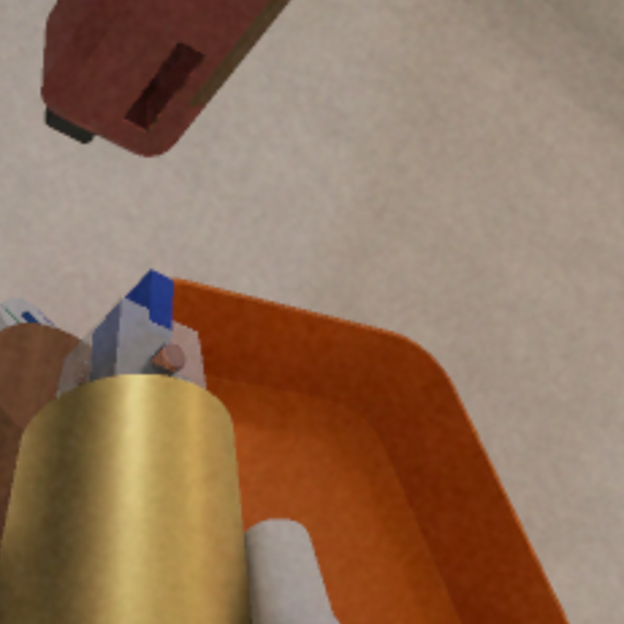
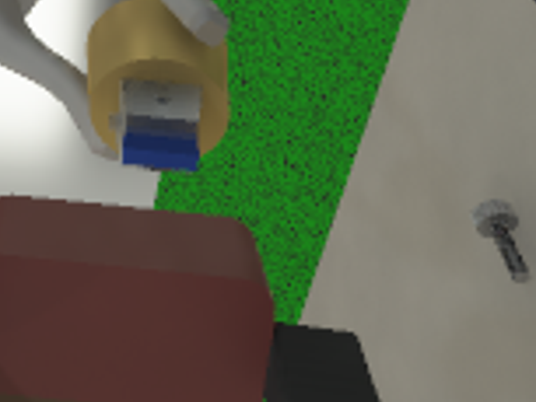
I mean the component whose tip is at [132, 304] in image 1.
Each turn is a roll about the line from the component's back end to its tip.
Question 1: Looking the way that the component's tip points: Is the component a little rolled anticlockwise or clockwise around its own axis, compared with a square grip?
clockwise
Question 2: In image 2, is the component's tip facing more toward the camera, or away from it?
toward
